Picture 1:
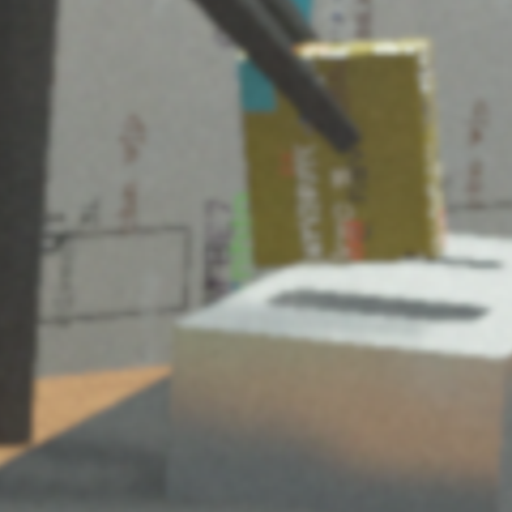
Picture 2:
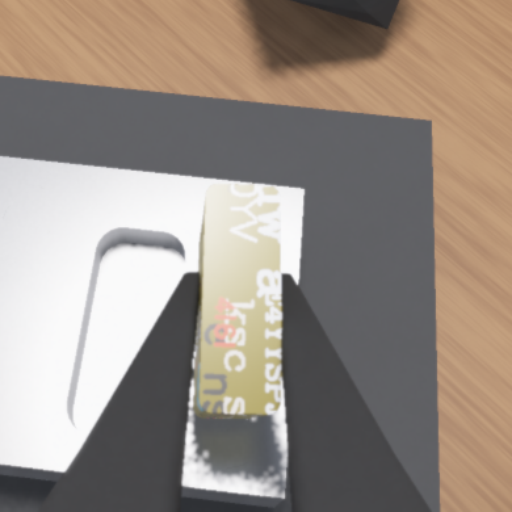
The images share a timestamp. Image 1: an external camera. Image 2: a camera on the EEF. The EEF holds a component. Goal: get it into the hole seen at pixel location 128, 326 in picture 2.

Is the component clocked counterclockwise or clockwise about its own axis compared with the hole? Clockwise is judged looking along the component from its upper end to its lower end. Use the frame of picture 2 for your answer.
counterclockwise

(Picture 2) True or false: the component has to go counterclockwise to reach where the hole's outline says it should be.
False.

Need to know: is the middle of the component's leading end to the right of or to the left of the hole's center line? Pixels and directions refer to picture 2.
right

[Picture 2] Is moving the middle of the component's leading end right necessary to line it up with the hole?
no

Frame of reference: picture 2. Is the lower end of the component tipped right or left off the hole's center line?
left

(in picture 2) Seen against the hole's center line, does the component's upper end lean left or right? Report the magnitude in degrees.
right, 2°

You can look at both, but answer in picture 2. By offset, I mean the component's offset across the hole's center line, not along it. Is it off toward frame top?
No

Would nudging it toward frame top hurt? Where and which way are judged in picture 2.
No

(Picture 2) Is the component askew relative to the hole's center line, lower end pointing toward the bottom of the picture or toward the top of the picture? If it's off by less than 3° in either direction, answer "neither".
up

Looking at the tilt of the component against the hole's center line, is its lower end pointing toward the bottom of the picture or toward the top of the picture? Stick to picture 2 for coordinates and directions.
up
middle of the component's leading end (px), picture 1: (350, 258)
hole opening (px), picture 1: (378, 305)
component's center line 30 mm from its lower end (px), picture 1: (337, 91)
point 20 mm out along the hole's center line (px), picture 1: (383, 197)
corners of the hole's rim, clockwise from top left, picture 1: (255, 304), (290, 286), (498, 306), (470, 325)
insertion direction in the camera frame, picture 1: [-0.06, 0.99, 0.10]
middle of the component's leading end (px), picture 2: (227, 321)
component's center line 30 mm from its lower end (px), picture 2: (238, 299)
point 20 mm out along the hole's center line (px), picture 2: (120, 301)
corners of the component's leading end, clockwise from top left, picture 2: (198, 232), (259, 234), (258, 419), (192, 417)
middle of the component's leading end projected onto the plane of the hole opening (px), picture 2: (226, 336)
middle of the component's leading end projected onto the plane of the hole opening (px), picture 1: (346, 324)

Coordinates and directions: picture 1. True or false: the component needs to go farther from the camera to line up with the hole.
True

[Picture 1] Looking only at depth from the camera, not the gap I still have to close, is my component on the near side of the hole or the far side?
It's on the near side.
